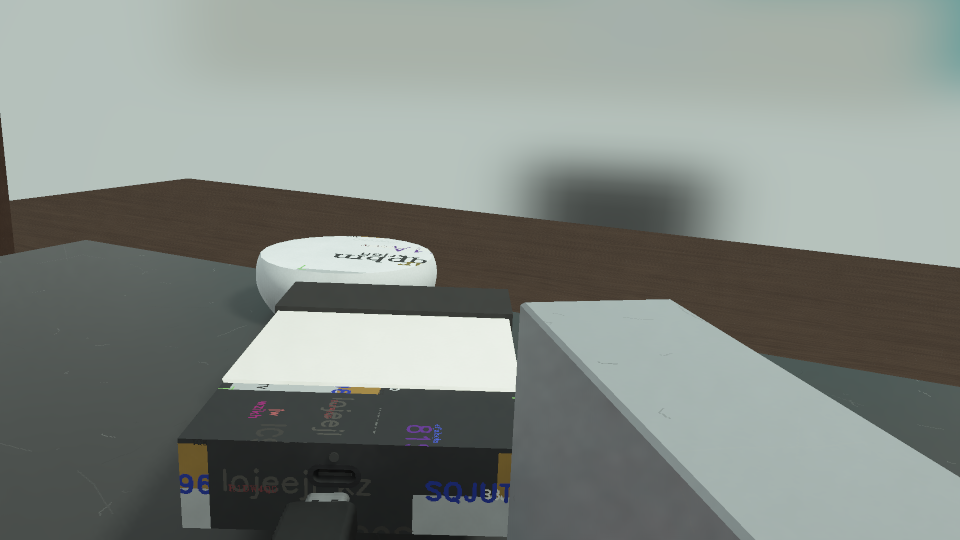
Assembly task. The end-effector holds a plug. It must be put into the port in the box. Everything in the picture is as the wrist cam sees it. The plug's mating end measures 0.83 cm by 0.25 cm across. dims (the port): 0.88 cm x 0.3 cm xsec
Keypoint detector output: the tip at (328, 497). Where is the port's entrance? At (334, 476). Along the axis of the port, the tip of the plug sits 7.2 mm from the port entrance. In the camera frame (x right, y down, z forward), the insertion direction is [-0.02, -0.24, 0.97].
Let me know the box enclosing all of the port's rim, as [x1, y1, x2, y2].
[312, 468, 355, 483]
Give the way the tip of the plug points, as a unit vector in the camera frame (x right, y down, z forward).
[-0.02, -0.24, 0.97]
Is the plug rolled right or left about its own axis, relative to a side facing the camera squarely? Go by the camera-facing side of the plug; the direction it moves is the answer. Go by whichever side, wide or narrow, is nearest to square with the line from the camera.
left
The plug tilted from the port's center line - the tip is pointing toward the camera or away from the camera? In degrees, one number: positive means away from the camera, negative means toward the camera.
0
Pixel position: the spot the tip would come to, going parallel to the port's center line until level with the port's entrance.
(334, 479)
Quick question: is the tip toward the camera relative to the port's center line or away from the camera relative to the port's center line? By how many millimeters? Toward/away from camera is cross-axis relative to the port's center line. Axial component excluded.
1 mm away
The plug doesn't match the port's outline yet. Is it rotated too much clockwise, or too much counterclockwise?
It's rotated too much counterclockwise.
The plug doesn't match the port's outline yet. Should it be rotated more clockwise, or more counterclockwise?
It should be rotated more clockwise.
